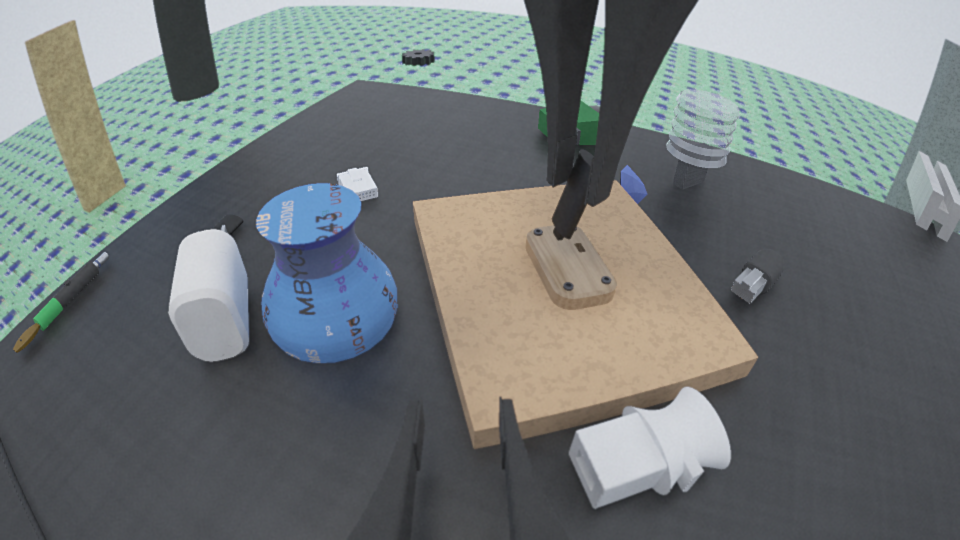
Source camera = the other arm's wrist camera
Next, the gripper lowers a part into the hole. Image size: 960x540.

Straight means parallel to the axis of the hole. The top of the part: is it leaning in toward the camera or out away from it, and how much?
In toward the camera, 2 degrees
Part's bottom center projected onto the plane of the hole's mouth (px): [555, 247]

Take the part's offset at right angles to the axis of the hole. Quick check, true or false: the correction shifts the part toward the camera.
False
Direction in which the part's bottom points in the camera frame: [-0.22, 0.68, 0.70]
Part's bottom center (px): [557, 236]
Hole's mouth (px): [579, 247]

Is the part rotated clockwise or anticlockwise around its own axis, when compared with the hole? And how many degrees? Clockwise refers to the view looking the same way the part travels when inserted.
Unclear from this view: probably between 2 deg anticlockwise and 32 deg anticlockwise. A closer look or another angle would help.
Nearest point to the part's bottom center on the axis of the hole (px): [581, 236]

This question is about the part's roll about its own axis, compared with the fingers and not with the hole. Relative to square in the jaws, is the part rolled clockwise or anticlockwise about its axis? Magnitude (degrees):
Can't tell exactly from this view: somewhere between 34 deg clockwise and 4 deg clockwise. A closer look or another angle would help.

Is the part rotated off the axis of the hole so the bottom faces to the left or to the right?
Left

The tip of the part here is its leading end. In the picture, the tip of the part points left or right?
left
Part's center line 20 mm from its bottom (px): [574, 199]
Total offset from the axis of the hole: 11 mm
